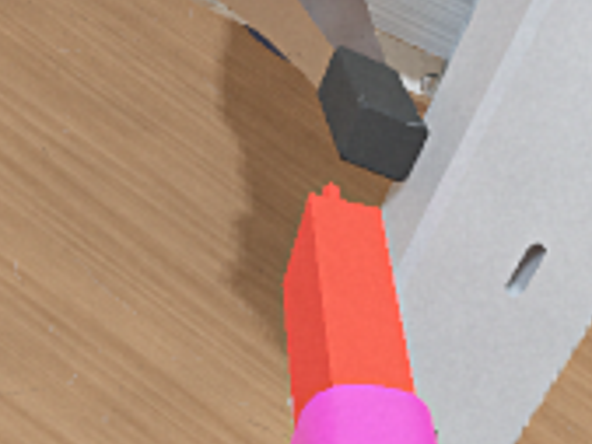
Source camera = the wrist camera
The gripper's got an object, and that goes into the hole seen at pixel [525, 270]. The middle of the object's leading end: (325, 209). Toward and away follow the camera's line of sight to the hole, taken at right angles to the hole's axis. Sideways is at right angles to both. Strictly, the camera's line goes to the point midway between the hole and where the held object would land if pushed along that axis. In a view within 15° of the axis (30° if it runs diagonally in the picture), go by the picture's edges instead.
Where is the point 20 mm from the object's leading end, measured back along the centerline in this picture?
(340, 322)

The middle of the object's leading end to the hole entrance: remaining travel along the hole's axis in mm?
3.1 mm

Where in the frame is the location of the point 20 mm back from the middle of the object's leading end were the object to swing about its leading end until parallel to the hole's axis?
(353, 299)

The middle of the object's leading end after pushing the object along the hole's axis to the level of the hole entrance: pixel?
(321, 196)

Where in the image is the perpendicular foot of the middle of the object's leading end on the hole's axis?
(532, 282)

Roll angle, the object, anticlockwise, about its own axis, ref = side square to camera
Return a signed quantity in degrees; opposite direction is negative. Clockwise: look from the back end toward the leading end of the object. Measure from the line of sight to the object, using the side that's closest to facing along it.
-22

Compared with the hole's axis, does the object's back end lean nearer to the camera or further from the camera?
Further

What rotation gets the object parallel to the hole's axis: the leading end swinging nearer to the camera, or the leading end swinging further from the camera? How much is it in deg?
6° further

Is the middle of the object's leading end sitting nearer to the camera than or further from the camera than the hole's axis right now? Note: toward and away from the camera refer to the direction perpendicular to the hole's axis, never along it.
Nearer

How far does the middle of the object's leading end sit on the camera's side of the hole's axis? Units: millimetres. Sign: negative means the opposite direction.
+20.8

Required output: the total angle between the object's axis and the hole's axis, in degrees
9
